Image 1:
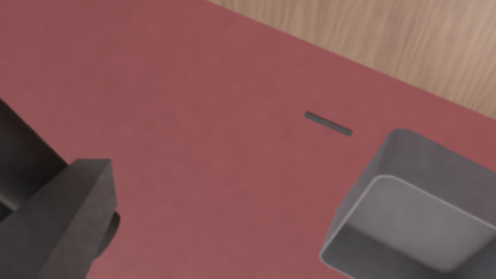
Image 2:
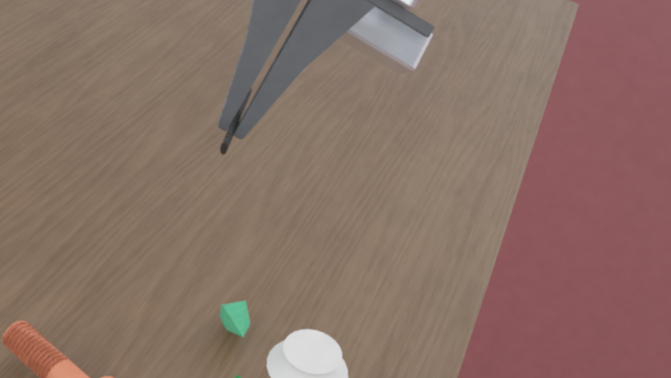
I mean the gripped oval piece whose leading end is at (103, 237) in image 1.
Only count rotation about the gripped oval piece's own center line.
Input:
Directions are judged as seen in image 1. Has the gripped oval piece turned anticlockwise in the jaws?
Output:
No
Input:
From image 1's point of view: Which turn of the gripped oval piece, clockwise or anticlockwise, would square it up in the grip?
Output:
Anticlockwise
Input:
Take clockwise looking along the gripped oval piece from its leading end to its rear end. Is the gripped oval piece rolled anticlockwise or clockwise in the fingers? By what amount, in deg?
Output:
Anticlockwise, 18°
